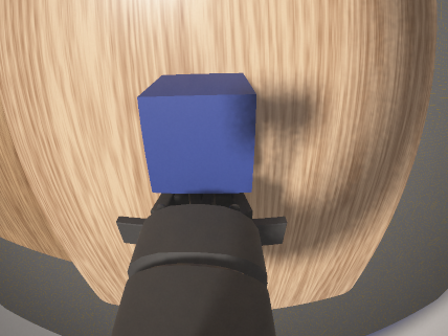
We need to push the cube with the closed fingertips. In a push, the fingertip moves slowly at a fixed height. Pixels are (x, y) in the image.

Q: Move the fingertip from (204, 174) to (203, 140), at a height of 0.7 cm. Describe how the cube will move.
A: It slides along with almost no turn.
